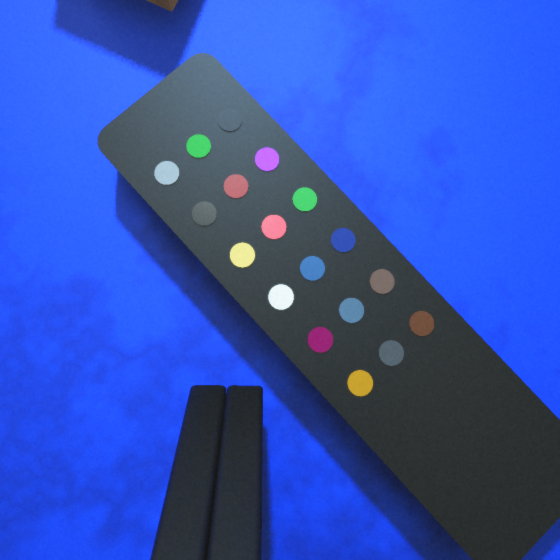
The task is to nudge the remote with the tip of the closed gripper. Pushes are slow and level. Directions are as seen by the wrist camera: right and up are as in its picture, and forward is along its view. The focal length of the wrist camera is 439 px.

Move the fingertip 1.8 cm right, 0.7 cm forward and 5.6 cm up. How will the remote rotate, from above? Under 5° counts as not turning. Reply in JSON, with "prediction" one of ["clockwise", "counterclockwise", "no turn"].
{"prediction": "clockwise"}
